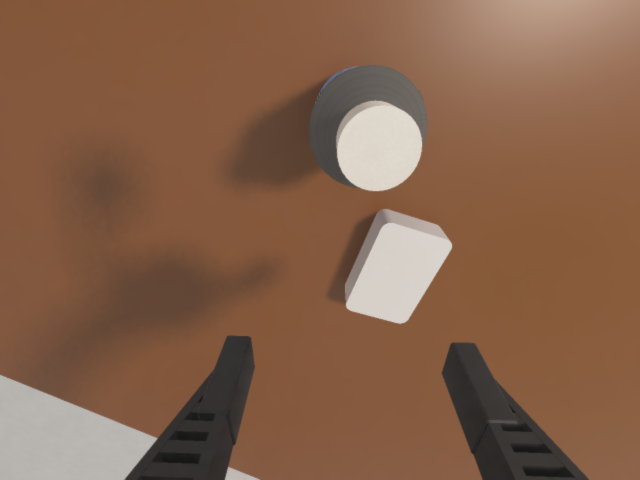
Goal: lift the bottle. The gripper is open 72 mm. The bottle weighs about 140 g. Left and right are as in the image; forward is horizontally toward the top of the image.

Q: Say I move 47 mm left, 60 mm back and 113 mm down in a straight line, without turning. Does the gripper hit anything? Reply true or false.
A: false
